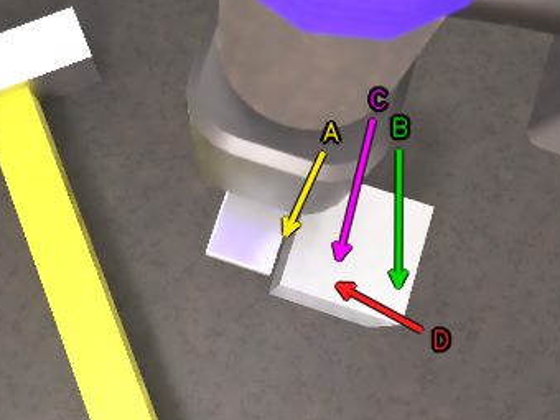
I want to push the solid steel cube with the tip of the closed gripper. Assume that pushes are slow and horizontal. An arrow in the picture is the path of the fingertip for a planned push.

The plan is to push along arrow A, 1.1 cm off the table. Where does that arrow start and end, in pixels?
From (322, 153) to (286, 233)

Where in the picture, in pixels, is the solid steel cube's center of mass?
(344, 253)

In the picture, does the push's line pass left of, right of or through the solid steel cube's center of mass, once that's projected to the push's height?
Left of it

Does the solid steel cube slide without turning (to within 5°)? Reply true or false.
false
